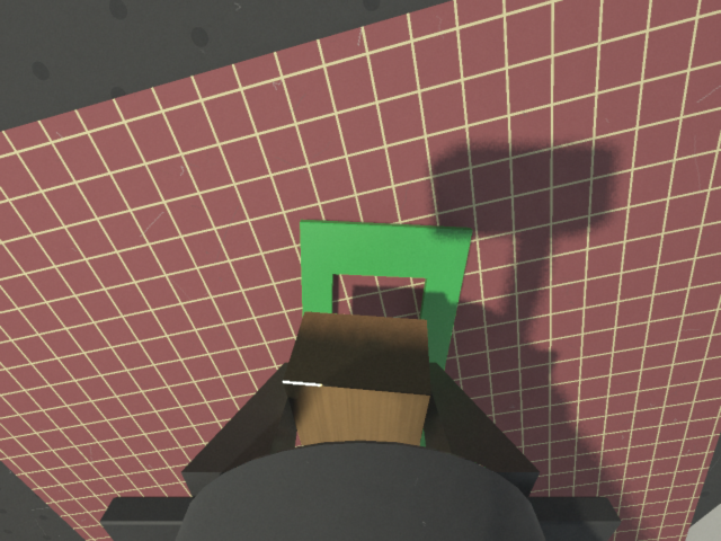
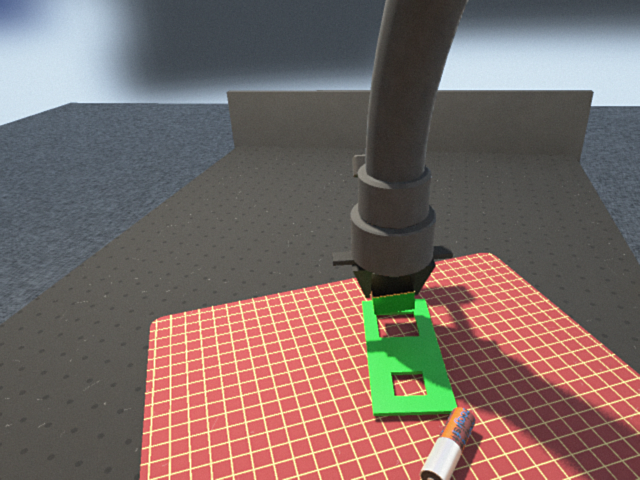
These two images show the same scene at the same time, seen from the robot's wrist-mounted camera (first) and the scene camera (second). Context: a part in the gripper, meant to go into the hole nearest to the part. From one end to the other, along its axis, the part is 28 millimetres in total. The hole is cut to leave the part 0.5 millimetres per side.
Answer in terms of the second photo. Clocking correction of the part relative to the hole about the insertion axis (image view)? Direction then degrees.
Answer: CW 3 deg
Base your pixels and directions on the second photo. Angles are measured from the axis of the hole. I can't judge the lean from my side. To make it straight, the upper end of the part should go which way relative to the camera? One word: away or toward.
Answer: away
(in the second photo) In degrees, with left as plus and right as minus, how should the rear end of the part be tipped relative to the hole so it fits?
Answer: -3°
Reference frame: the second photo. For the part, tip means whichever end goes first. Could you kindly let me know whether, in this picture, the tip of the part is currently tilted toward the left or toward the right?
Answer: The tip is tilted toward the right.
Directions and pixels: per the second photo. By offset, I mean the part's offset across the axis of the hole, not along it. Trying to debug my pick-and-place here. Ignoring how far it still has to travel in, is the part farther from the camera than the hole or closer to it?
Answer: Farther
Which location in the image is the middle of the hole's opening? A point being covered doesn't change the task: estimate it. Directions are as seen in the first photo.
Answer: (376, 316)
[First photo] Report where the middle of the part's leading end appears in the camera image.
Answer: (365, 352)
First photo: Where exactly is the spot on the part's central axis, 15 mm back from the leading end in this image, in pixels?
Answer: (361, 386)
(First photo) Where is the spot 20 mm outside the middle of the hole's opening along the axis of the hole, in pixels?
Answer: (378, 341)
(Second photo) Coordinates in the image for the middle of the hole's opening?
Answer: (397, 323)
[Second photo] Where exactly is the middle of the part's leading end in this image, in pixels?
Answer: (391, 296)
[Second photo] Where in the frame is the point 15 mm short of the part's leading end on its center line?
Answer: (390, 287)
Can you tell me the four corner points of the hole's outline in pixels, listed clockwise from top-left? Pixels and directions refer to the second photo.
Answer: (375, 312), (413, 311), (420, 336), (379, 337)
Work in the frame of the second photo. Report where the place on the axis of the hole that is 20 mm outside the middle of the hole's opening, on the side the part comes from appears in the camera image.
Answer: (397, 309)
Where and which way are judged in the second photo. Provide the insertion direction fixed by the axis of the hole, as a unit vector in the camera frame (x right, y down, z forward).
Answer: [0.05, 0.88, 0.47]
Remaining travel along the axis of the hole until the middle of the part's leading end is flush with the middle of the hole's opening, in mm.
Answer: 33.4 mm
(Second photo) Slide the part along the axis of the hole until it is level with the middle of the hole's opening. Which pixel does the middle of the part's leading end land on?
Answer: (390, 321)
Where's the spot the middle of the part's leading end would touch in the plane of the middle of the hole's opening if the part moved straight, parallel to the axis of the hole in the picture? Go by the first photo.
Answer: (364, 307)
